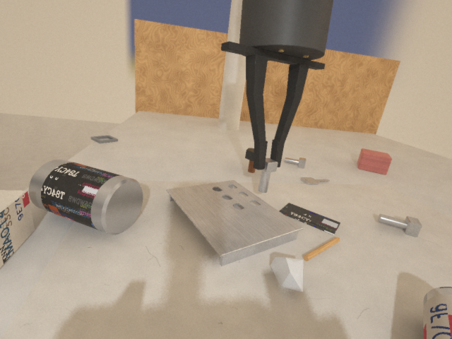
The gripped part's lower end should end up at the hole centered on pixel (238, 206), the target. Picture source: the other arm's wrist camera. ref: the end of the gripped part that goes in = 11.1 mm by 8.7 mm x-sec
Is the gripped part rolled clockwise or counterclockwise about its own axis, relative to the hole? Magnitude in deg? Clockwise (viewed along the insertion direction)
Hard to tell from this view: probably between 8 degrees clockwise and 38 degrees counterclockwise. A closer look or another angle would help.

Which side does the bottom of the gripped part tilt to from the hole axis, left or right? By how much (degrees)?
0 degrees
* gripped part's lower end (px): [262, 190]
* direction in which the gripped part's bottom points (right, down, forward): [-0.12, 0.93, 0.34]
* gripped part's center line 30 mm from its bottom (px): [267, 166]

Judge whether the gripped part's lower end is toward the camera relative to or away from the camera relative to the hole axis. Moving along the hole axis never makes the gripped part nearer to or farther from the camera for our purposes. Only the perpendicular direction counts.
away
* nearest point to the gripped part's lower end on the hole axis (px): [239, 201]
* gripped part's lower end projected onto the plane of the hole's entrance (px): [261, 195]

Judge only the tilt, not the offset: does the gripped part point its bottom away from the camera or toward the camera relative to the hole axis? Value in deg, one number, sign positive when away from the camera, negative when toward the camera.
0
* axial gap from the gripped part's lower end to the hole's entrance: 6.2 mm
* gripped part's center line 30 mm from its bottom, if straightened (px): [267, 166]
